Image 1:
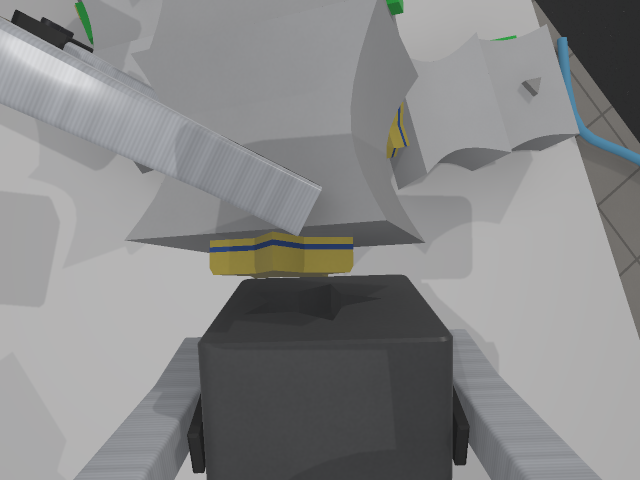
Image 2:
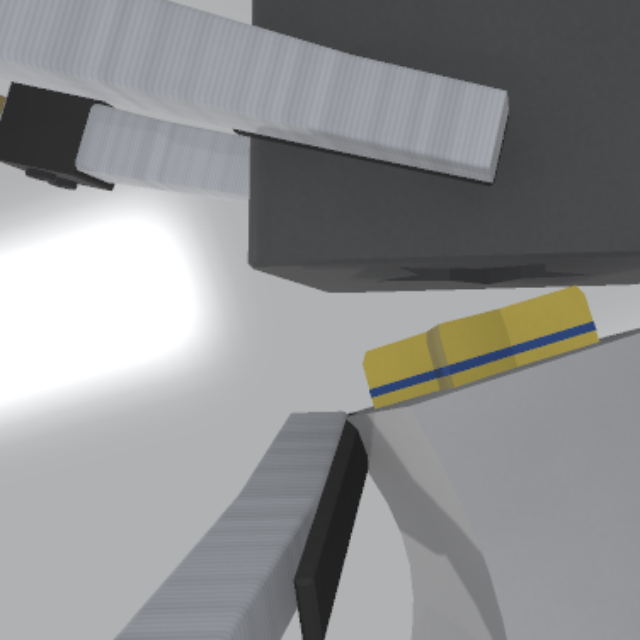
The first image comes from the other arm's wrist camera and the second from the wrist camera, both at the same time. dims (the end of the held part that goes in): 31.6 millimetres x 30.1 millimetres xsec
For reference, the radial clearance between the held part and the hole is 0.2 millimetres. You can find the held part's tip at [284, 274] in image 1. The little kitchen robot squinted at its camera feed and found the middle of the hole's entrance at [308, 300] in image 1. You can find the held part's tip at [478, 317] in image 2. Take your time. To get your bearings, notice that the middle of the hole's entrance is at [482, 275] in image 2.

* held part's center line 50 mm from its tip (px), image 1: [282, 66]
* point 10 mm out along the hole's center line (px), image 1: [307, 257]
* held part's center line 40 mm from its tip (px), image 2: [566, 613]
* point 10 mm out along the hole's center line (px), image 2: [484, 345]
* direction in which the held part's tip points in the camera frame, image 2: [-0.29, -0.95, 0.12]
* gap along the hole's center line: 6.3 mm
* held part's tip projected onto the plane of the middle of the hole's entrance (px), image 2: [477, 271]
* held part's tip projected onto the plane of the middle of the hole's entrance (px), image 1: [285, 301]
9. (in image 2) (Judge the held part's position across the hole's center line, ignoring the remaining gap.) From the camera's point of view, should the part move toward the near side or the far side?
Toward the far side.
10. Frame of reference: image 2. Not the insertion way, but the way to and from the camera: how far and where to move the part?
5.4 mm farther from the camera
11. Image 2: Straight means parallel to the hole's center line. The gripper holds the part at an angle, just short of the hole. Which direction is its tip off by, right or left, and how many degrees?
Left, 15 degrees
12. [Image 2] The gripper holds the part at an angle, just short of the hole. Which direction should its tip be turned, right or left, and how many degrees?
Right, 15 degrees
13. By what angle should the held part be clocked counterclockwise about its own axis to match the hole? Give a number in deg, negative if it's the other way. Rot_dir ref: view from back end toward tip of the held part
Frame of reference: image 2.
21
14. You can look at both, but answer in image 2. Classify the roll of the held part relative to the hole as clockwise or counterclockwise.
clockwise
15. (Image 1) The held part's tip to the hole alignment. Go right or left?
right
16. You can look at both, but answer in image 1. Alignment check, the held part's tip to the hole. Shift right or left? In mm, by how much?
right, 5.4 mm
